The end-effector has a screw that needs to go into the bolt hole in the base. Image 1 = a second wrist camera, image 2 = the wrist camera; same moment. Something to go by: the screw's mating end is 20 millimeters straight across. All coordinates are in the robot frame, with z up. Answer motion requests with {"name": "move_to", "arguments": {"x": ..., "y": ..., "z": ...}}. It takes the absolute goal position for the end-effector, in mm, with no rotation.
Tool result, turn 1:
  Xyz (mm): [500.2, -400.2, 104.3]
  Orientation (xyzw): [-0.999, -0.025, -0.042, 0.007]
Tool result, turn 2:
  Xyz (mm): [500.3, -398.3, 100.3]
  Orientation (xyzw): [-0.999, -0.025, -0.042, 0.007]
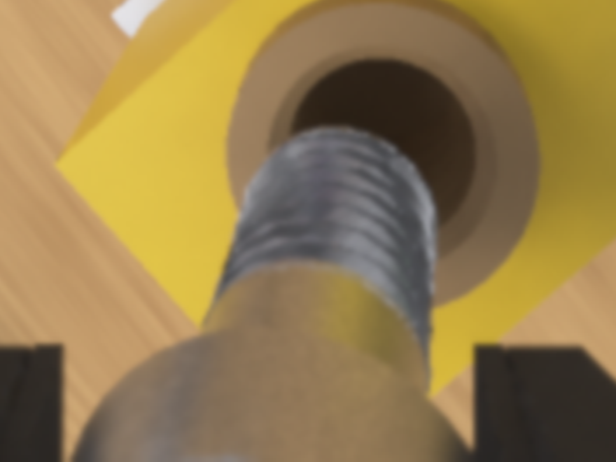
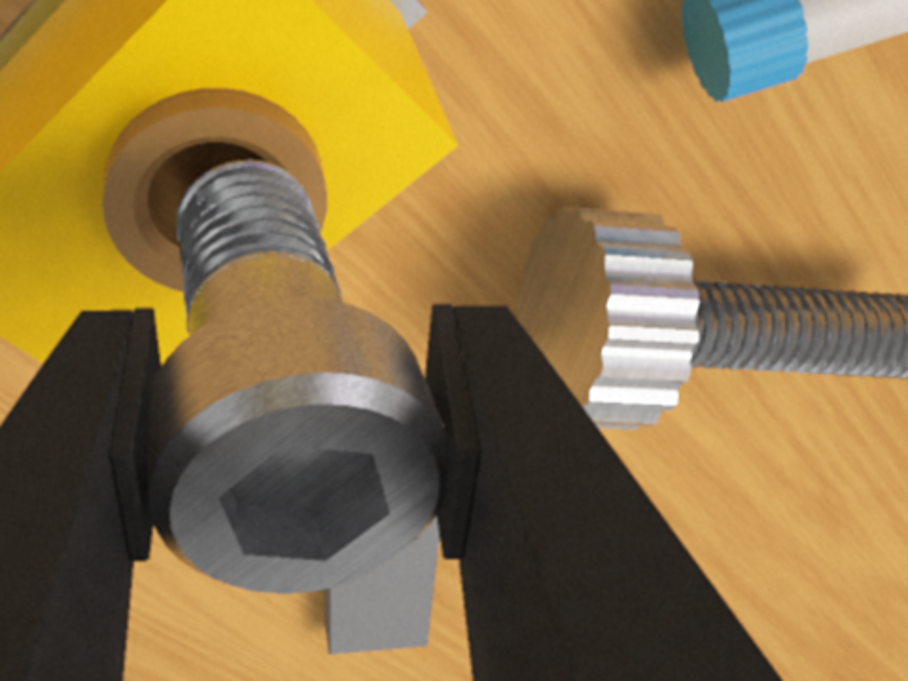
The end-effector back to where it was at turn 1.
{"name": "move_to", "arguments": {"x": 500.2, "y": -400.2, "z": 104.3}}
